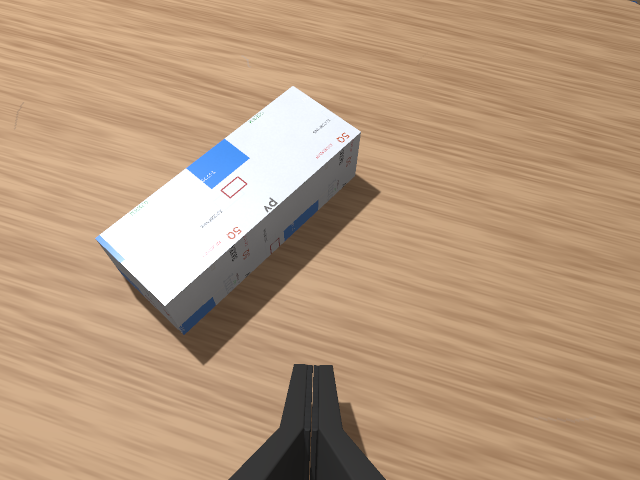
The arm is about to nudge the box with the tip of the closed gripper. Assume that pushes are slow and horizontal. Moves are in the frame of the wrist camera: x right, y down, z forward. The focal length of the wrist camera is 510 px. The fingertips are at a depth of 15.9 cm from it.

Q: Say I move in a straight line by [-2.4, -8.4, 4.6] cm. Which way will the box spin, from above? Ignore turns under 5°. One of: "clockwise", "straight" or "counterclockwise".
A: counterclockwise
